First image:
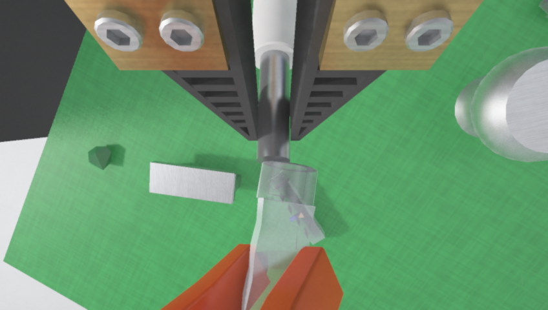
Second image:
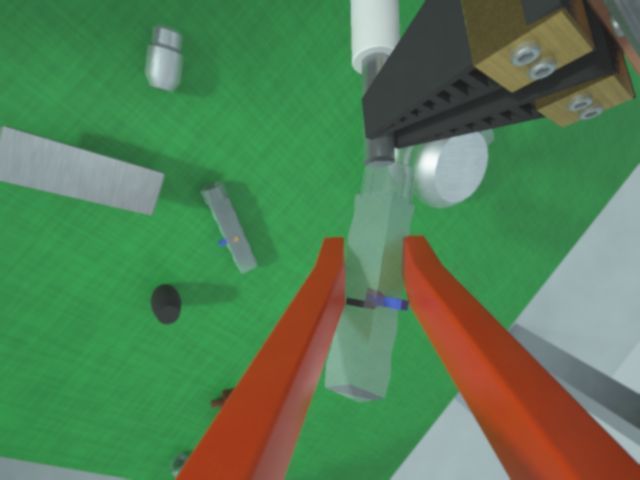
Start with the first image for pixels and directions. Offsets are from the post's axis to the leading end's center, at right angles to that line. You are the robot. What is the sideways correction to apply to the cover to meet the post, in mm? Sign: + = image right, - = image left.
-5.5 mm
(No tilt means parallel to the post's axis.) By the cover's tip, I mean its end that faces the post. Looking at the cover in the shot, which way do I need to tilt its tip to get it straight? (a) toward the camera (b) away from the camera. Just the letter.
b
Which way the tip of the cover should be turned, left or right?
It should be turned to the left.
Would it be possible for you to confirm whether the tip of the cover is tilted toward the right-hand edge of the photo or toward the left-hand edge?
It is tilted toward the right-hand edge.
